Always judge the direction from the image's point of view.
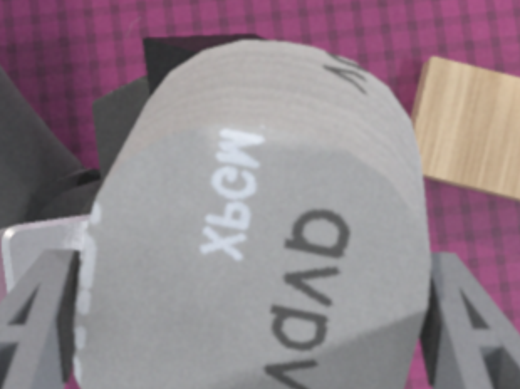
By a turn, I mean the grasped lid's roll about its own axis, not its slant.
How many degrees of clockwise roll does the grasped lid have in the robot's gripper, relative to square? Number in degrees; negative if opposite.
9.0
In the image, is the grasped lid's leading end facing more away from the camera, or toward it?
Away
